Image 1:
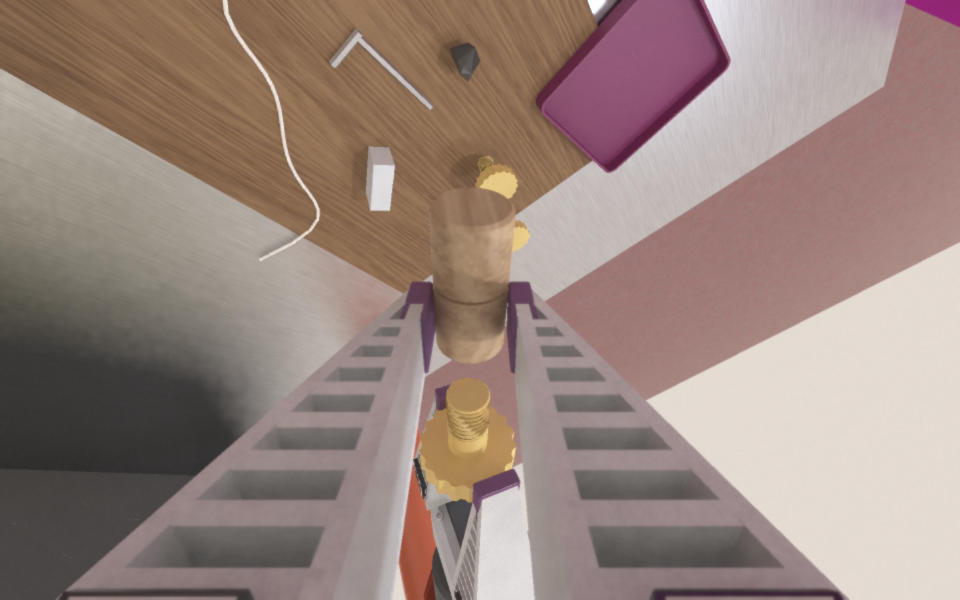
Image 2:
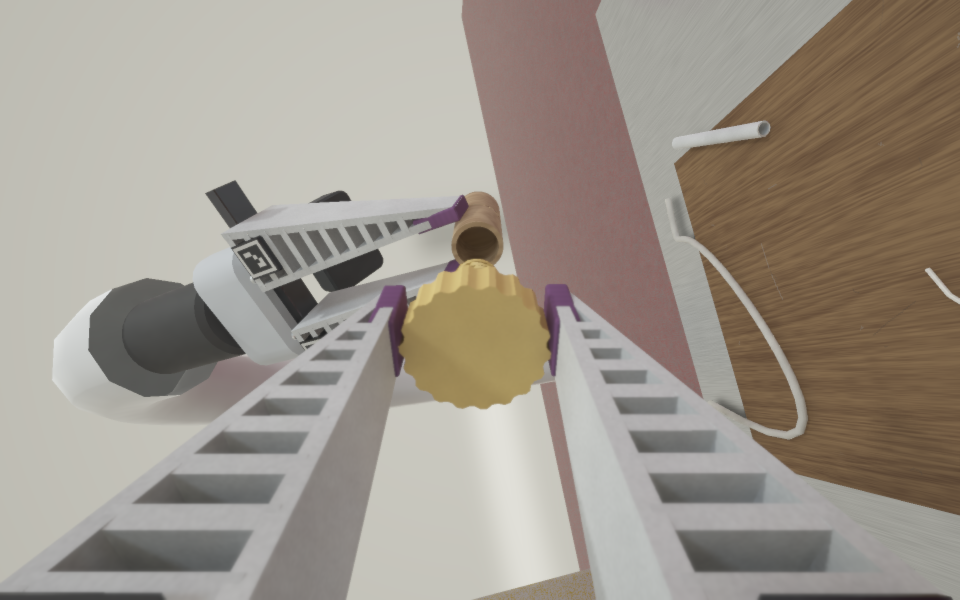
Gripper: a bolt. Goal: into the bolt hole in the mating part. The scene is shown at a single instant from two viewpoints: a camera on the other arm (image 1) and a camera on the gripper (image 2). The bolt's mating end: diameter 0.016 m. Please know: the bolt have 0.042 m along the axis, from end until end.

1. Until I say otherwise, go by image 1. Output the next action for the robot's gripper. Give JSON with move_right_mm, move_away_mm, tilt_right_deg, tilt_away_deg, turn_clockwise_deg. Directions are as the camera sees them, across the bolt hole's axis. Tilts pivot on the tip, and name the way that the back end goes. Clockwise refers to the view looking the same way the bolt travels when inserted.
{"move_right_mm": 0.2, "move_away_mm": -0.1, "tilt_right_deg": 0, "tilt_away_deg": 0, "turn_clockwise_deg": 0}
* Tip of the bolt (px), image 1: [468, 394]
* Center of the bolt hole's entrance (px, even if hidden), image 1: [470, 337]
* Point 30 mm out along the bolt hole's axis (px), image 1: [468, 396]
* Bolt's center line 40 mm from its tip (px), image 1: [467, 453]
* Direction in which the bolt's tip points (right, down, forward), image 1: [0.03, -0.75, -0.66]
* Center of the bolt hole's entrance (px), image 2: [477, 246]
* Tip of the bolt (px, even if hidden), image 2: [477, 279]
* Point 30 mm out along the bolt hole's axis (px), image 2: [476, 280]
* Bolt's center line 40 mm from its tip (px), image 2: [475, 348]
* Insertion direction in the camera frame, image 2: [0.01, -0.49, 0.87]
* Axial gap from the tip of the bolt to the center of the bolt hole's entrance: 28.6 mm
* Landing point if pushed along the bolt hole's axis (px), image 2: [477, 247]
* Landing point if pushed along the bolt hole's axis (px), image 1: [469, 337]

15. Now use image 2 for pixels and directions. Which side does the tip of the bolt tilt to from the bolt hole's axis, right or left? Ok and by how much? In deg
0°
